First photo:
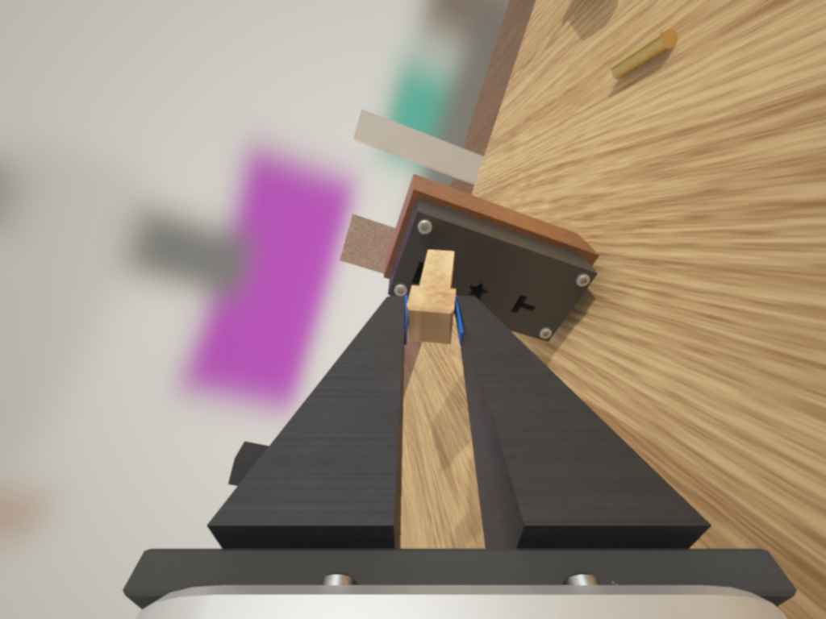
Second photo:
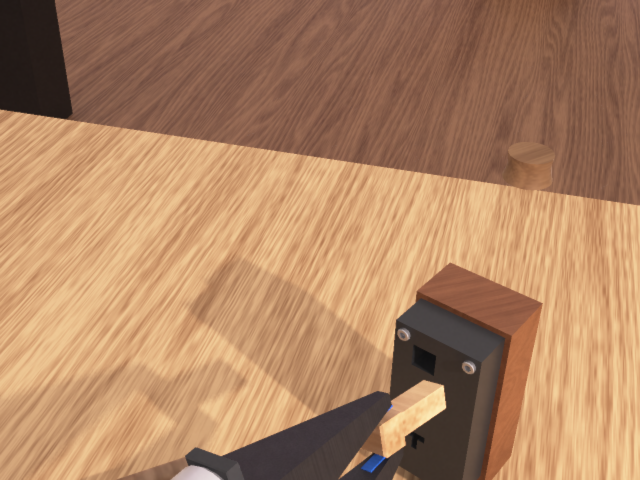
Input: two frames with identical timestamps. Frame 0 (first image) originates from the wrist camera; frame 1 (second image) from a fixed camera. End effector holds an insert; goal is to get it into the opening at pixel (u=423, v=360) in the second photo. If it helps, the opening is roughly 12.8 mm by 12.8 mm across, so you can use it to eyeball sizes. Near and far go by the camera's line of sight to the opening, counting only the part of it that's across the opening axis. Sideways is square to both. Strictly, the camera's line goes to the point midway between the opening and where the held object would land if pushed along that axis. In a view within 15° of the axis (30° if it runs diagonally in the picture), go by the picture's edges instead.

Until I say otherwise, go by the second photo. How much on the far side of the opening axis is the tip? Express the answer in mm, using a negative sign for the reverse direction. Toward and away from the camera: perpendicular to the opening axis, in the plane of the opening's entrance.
-8.0

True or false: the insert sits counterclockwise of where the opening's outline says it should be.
True.

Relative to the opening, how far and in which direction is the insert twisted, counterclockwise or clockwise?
It's twisted 19.2° counterclockwise.

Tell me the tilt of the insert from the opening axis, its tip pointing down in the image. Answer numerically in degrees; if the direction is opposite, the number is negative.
+8.7

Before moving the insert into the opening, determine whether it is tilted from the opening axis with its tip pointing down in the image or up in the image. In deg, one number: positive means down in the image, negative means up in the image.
+8.7
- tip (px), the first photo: [440, 261]
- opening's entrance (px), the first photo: [427, 276]
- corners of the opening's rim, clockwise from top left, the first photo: [419, 261], [444, 269], [434, 290], [411, 282]
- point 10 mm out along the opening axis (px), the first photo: [428, 286]
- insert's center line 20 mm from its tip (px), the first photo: [436, 287]
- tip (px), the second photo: [434, 393]
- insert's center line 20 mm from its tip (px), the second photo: [406, 412]
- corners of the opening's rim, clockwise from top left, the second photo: [413, 344], [436, 355], [433, 376], [411, 364]
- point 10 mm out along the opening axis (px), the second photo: [411, 371]
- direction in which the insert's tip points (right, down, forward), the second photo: [0.70, -0.29, 0.65]
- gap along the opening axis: 16.3 mm
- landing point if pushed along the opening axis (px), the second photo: [453, 374]
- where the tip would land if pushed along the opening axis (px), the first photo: [438, 246]

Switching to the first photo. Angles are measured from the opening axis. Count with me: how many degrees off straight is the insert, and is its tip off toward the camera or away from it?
2.8 degrees, toward the camera.

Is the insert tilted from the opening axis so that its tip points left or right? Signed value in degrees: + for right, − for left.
+8.9

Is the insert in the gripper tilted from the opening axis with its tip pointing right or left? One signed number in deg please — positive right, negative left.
+8.9
